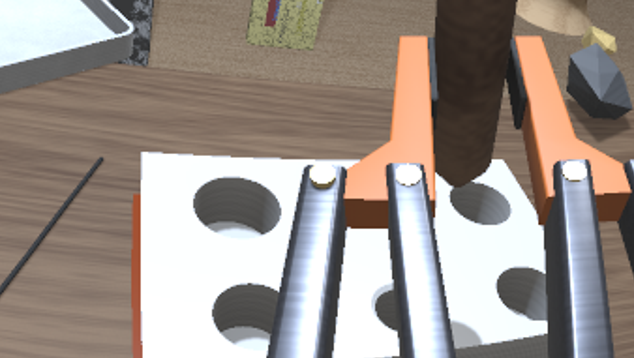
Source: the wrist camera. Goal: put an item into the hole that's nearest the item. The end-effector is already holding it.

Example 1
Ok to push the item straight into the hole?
No. Tilt the item's back end 9° right and 16° away from the camera, pivoting on its leading end. Move the item 0.0023 m towards the camera. Then guide it straight in.
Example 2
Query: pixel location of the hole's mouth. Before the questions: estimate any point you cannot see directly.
(404, 307)
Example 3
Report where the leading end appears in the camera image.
(456, 179)
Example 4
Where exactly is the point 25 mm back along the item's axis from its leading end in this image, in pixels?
(464, 118)
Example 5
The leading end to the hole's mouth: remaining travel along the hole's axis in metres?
0.0553 m
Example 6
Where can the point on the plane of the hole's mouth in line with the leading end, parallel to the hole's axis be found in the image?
(406, 302)
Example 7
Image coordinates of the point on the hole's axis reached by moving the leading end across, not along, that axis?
(454, 183)
